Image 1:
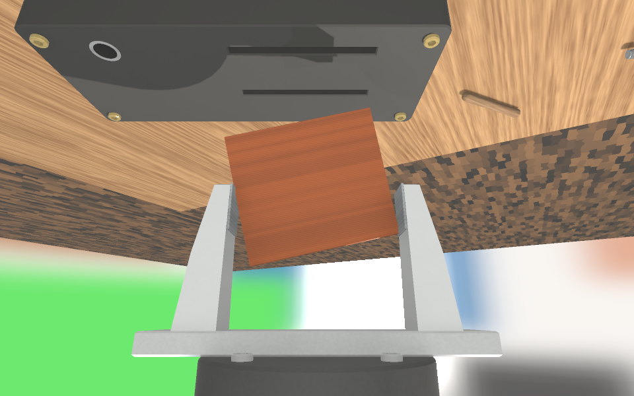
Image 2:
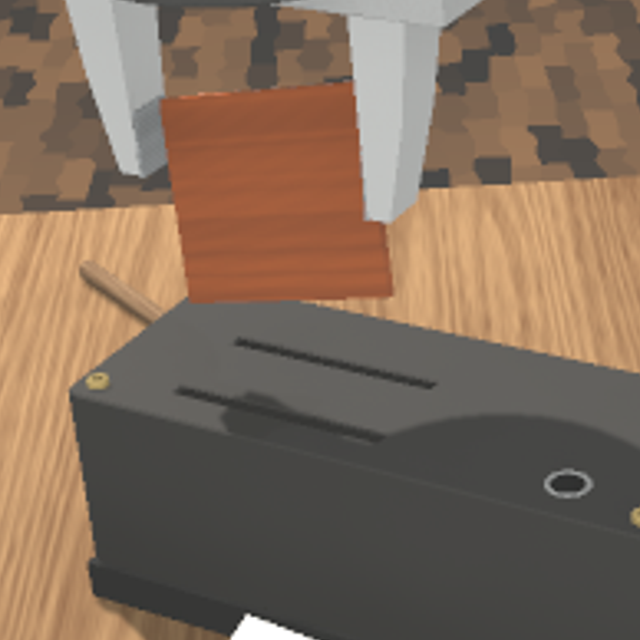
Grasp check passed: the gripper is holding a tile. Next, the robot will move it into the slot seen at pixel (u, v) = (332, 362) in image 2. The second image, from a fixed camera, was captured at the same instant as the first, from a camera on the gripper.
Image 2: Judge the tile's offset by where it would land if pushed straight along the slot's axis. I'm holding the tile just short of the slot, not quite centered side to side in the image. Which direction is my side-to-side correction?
Rightward.
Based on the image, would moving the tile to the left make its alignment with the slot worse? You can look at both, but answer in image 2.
Yes
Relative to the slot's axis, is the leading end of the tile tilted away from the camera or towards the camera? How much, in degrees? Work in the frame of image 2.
18° towards
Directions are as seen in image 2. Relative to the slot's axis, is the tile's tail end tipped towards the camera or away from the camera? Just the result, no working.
away
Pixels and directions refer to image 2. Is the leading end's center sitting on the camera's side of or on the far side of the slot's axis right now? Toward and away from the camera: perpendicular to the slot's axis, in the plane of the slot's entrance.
camera's side
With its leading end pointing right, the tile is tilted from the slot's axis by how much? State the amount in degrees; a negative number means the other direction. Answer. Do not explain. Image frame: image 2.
+3
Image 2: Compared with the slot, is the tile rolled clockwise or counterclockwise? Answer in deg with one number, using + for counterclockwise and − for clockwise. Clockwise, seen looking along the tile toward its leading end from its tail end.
0
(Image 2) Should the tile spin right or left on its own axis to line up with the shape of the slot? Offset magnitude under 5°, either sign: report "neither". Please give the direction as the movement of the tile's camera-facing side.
neither
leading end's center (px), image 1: x=297, y=123
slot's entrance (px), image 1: x=304, y=92
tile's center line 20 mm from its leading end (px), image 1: x=310, y=182
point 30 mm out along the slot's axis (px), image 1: x=303, y=162
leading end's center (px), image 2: x=289, y=299
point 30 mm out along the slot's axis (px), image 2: x=321, y=235
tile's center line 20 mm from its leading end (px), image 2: x=275, y=200
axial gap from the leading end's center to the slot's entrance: 23.3 mm
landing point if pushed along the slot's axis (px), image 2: x=299, y=399
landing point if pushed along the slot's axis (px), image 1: x=298, y=64
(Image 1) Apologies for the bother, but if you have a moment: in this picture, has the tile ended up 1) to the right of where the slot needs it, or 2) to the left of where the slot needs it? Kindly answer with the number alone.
2
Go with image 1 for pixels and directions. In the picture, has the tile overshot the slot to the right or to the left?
It has overshot to the left.
